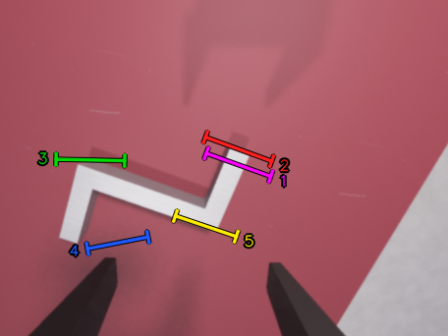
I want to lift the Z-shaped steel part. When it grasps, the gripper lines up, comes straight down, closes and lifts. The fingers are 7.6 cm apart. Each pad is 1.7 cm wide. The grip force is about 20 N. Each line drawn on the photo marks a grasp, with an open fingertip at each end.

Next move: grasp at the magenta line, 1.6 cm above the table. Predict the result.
It swings in the fingers, since they grip too far from its center of mass.
